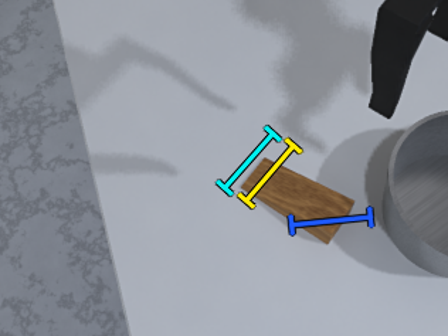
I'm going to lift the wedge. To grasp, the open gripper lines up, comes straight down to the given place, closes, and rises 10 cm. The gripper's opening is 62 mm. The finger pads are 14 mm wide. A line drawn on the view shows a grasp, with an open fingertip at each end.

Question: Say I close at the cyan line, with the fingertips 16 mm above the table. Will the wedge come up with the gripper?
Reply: No
